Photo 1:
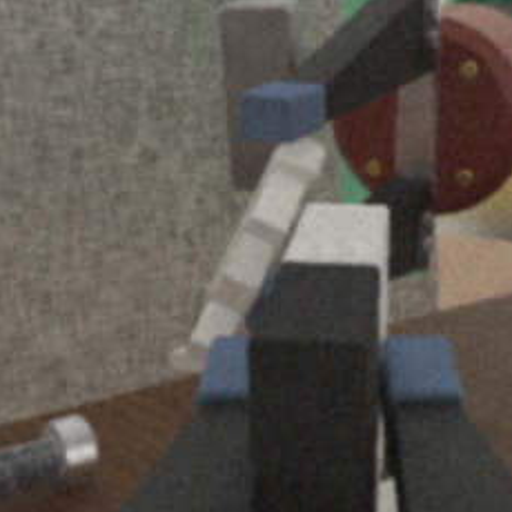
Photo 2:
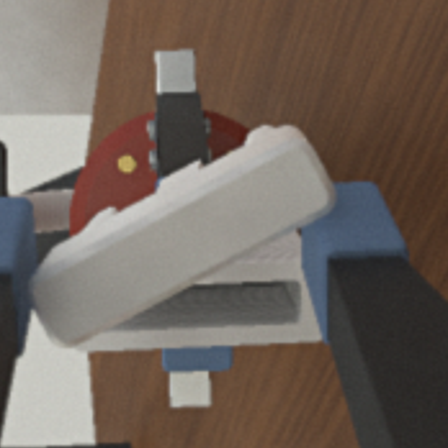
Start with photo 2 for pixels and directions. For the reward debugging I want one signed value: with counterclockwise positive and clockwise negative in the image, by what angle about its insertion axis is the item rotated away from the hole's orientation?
26°
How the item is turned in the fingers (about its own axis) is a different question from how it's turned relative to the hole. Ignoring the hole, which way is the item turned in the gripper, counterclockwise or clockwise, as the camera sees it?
It's turned counterclockwise in the gripper.
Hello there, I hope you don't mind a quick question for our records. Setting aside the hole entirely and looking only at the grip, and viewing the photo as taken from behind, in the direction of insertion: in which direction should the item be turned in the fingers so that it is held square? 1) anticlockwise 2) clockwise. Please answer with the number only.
2
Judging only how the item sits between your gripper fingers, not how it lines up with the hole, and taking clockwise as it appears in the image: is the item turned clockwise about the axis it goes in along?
No
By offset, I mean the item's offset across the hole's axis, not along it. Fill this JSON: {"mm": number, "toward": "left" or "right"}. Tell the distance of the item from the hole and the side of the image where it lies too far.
{"mm": 1.2, "toward": "left"}
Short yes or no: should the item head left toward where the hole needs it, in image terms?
No
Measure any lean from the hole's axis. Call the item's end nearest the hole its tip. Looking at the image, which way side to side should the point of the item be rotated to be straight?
Left
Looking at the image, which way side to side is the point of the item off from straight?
Right
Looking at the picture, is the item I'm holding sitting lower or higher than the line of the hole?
higher
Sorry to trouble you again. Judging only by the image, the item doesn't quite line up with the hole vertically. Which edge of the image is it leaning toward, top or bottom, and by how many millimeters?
Top, 20.3 mm
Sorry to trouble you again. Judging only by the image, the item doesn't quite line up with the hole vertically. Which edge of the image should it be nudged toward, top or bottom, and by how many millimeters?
Bottom, 20.3 mm
